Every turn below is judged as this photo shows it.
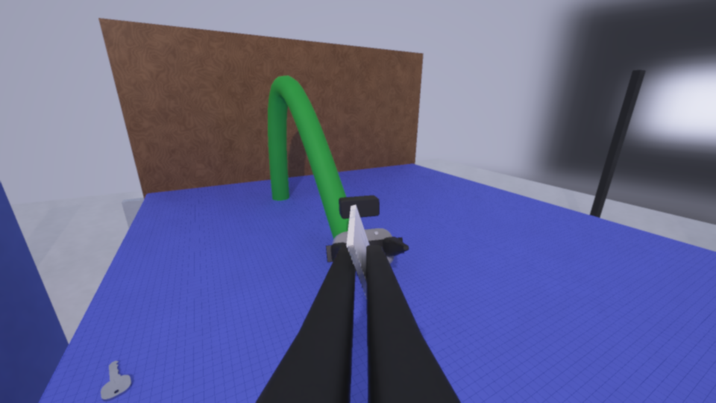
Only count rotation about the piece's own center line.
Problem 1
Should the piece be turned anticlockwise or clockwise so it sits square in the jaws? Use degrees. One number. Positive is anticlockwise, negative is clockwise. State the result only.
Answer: -17.9
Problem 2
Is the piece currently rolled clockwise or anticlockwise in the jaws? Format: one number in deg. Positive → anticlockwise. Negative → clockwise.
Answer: +17.9
